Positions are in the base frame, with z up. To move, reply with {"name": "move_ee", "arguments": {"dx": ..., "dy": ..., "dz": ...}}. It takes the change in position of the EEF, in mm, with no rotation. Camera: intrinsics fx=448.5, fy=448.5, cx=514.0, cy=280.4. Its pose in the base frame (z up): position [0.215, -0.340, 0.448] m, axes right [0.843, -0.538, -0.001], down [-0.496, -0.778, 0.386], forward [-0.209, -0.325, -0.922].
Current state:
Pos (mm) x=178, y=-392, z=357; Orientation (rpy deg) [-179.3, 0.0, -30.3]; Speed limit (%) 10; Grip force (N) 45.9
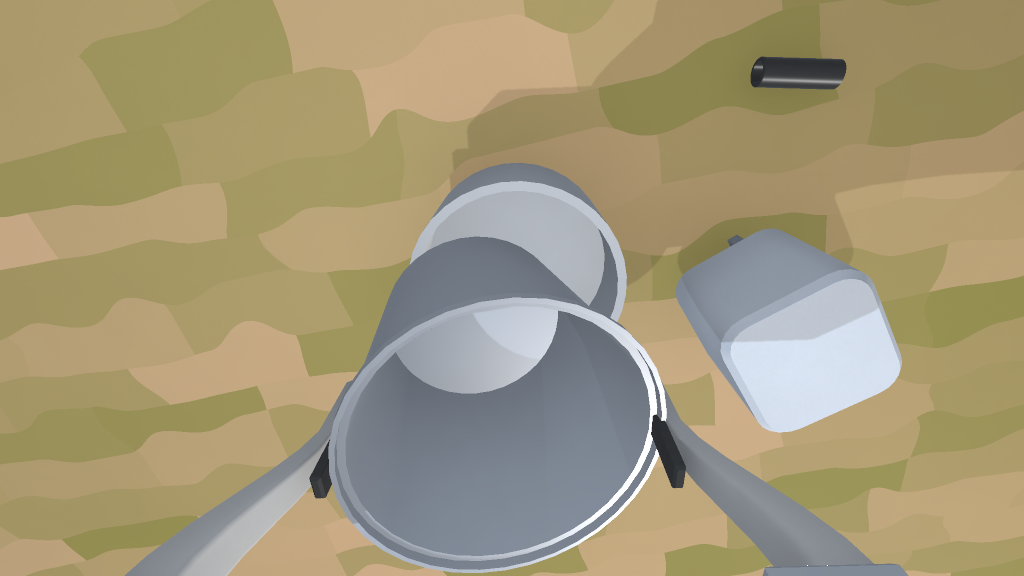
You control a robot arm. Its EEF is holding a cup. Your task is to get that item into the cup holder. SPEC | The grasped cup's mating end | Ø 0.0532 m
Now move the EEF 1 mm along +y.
{"name": "move_ee", "arguments": {"dx": 0, "dy": 1, "dz": 0}}
